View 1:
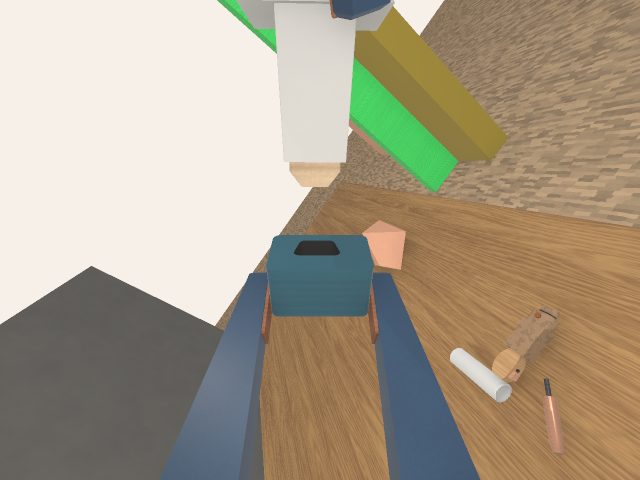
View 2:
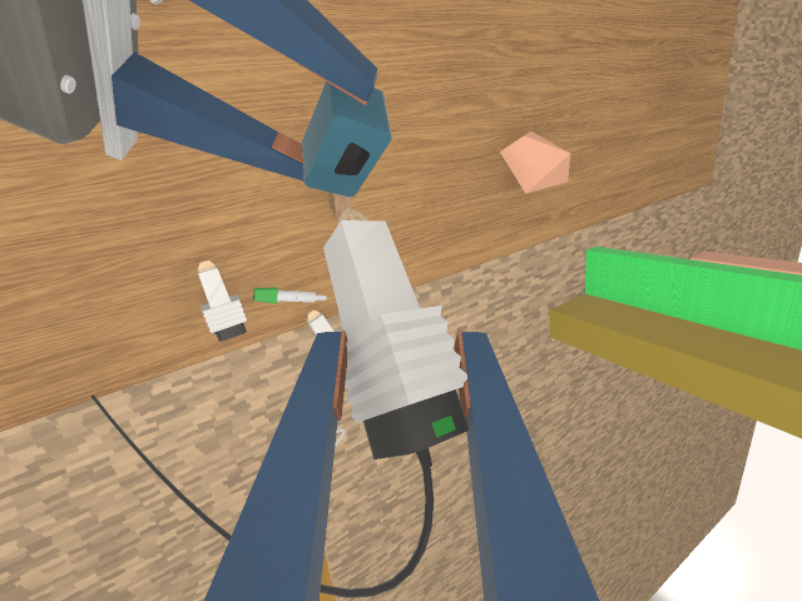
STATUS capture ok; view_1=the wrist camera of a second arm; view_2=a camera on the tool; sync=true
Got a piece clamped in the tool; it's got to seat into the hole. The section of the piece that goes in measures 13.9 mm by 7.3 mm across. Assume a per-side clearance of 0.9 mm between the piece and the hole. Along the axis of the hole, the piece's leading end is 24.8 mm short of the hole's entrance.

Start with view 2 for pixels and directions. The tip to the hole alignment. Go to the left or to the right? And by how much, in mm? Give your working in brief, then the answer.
Tip at [347, 215], hole at [352, 161]
Gap along the axis ≈ 24.8 mm
Pushed straight in, it lands at [341, 157]
Its miss has a component of 10.8 px to the left
Scale that way ≈ 2.84 px/mm
Offset = 10.8 / 2.84 = 3.8 mm
So: right, 3.8 mm
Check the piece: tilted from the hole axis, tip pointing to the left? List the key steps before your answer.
Tip at [347, 215]
50 mm back along its center line: [394, 362]
If it were straight, that would be at [364, 365]
The difference has a component of 30.3 px to the right
At about 3.58 px/mm, that's 30.3 / 3.58 = 8.5 mm
Its tail end leans asin(8.5 / 50) = 10° that way, so its tip points to the left
So: yes
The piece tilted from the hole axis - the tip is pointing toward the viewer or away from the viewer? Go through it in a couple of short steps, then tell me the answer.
If it were straight, the piece would be seen about 53° from end-on
It's seen about 60° from end-on
Its tail end leans 60 - 53 = 7° away from the viewer, so its tip points toward the viewer
So: toward
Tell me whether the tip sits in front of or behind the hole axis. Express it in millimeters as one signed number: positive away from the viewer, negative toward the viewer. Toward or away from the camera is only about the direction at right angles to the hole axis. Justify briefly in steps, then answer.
View 2: tip at [347, 215], hole at [352, 161]
View 1: tip at [314, 185], hole at [317, 247]
Let g be the gap along the axis, d the offset away from view 2's camera, and s the offset to the right in view 2
s ≈ -3.8 mm
In view 2 it looks 16.0 mm out along the axis: 0.72 g + 0.7 d + 0.01 s = 16.0
In view 1 it looks -0.5 mm across the axis (right is positive): 0.89 d - 0.46 s = -0.5
Solving: g = 24.7 mm, d = -2.5 mm
So: -2.5
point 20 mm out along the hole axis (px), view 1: [316, 194]
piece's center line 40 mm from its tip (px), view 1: [315, 18]
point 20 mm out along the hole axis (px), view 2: [358, 206]
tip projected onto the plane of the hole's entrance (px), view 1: [315, 255]
